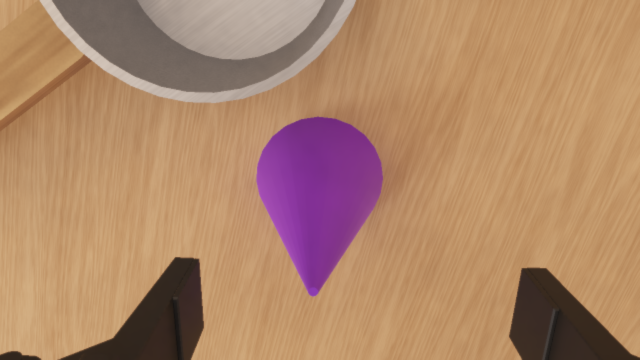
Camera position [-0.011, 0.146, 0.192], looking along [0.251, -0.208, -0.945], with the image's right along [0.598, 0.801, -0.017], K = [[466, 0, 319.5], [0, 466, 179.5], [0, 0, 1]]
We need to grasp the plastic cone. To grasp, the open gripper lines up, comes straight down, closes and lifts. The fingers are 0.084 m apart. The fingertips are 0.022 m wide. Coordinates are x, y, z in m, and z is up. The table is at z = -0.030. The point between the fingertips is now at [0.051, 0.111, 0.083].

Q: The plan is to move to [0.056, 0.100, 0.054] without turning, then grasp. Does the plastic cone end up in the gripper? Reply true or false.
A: true
